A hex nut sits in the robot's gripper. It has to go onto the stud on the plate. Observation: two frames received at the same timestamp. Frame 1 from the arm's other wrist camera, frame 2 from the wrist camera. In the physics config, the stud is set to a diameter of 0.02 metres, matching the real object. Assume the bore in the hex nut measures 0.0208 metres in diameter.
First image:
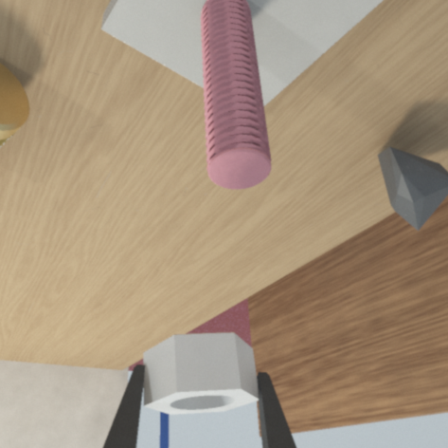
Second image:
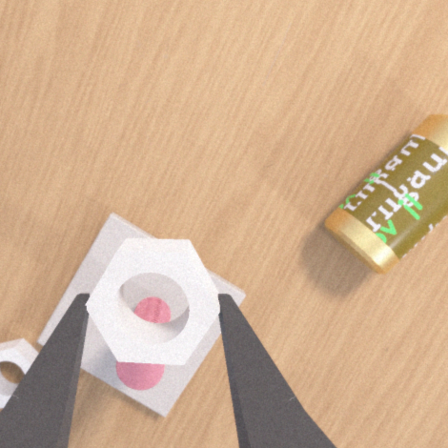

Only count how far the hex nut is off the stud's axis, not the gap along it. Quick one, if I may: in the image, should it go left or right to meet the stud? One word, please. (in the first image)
right
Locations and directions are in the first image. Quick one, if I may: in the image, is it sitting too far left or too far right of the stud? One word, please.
left
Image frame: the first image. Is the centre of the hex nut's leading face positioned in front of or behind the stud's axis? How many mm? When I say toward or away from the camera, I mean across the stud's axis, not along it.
40.1 mm behind
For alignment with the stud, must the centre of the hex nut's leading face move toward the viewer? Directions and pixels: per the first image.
yes
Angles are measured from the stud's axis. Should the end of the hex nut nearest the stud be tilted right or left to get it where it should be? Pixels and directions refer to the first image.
right
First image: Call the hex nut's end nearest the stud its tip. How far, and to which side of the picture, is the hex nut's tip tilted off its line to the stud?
3° to the left
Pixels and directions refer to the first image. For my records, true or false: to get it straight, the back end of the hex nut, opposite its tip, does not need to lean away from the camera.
False
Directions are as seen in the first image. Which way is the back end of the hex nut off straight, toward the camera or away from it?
Toward the camera, by 3°.
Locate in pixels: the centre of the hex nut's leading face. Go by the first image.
[199, 349]
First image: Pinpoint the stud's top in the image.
[239, 171]
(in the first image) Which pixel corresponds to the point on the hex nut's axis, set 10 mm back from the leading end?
[201, 380]
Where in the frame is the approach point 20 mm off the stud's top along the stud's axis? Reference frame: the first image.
[244, 229]
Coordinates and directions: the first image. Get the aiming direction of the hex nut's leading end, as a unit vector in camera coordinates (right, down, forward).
[-0.07, -0.84, 0.54]
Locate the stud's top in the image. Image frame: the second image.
[139, 368]
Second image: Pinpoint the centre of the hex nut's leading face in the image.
[157, 290]
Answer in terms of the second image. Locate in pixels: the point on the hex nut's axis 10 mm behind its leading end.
[153, 301]
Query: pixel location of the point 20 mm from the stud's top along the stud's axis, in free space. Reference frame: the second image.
[134, 389]
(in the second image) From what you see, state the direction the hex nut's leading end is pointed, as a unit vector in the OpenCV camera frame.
[0.12, -0.26, 0.96]
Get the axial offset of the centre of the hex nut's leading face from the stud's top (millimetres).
42.7
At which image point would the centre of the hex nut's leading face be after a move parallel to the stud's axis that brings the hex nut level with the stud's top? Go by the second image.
[163, 264]
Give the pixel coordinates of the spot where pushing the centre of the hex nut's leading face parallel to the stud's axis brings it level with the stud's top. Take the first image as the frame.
[196, 238]
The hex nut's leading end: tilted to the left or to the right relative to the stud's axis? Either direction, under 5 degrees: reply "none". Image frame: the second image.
none
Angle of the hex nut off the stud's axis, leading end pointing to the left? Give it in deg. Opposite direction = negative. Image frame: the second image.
-1
